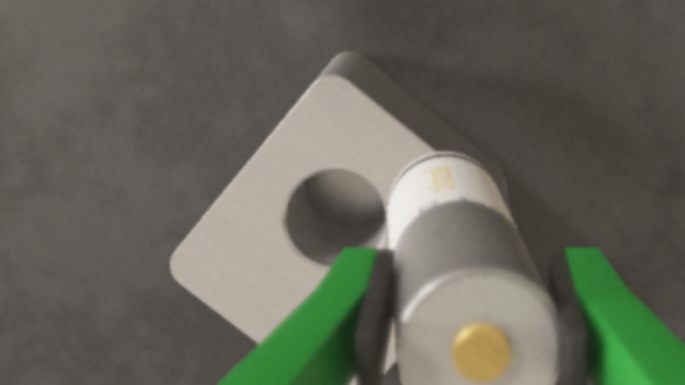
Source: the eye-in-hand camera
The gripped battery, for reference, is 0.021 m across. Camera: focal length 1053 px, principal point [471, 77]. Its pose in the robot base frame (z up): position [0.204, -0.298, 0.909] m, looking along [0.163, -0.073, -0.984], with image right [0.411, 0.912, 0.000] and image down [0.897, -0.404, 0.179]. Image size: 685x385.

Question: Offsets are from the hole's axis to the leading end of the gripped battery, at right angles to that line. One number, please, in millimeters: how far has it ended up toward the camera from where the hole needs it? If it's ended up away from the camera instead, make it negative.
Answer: +23 mm
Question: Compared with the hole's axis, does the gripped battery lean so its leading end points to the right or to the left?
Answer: left
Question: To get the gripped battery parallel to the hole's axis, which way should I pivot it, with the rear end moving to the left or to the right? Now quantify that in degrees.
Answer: 4.4 degrees left
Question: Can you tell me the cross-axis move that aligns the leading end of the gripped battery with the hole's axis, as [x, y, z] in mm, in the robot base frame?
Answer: [4.2, -30.6, 0.0]
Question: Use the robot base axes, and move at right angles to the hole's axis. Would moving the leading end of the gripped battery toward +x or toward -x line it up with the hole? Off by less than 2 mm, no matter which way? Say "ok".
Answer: +x
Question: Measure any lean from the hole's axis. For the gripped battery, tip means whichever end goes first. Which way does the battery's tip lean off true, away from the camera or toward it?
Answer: Away
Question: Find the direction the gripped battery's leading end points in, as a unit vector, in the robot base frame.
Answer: [0.00, -0.10, -0.99]
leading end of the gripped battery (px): [444, 206]
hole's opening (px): [335, 220]
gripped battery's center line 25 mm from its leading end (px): [454, 244]
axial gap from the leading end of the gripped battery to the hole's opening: 42 mm
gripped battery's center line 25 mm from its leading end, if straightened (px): [440, 251]
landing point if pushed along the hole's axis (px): [448, 151]
